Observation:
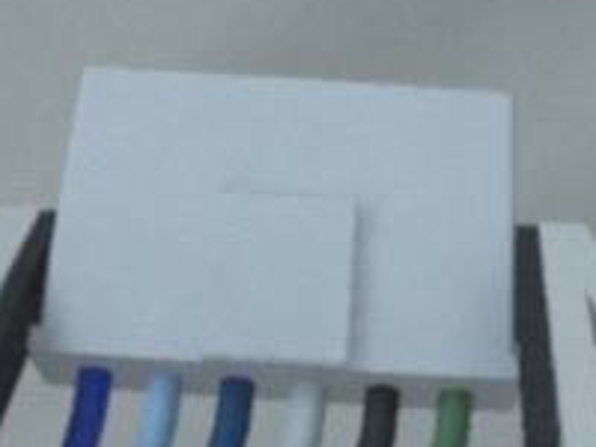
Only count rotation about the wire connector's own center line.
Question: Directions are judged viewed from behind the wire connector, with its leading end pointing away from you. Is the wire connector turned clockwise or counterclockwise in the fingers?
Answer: clockwise

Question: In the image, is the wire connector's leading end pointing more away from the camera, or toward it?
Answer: away

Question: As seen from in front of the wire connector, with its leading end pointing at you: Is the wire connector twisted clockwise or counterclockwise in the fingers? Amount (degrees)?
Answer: 3.8° counterclockwise
